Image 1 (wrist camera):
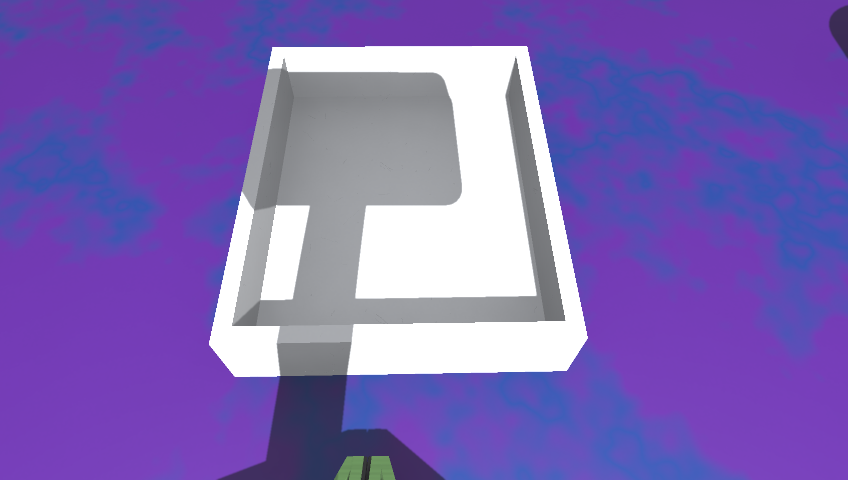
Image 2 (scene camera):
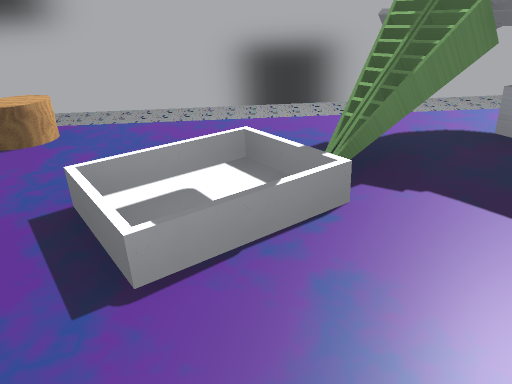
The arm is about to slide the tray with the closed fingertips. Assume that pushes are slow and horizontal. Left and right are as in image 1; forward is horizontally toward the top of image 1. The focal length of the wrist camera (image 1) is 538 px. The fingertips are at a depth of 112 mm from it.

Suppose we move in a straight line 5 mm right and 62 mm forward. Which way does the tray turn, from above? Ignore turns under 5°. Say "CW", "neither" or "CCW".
neither

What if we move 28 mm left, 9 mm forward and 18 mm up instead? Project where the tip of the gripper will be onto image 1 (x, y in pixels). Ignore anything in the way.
[214, 399]
